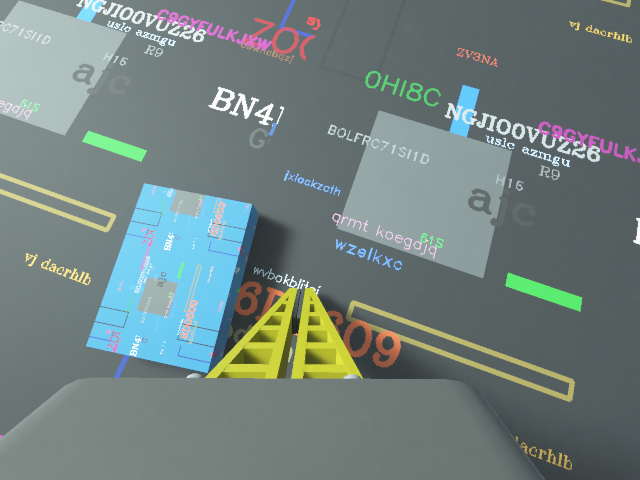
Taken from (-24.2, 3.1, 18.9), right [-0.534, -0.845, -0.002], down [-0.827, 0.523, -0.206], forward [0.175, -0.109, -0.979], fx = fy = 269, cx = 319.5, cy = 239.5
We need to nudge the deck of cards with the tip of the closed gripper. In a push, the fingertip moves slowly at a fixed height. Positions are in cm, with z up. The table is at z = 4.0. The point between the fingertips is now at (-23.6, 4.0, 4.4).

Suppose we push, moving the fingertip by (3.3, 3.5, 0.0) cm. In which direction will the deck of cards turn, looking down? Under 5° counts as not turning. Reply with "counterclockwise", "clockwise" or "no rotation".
no rotation

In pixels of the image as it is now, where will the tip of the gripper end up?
(213, 277)

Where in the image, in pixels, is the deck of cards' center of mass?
(182, 272)

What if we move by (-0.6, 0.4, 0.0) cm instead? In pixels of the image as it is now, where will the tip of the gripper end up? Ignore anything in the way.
(300, 310)

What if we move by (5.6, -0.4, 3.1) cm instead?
(239, 183)
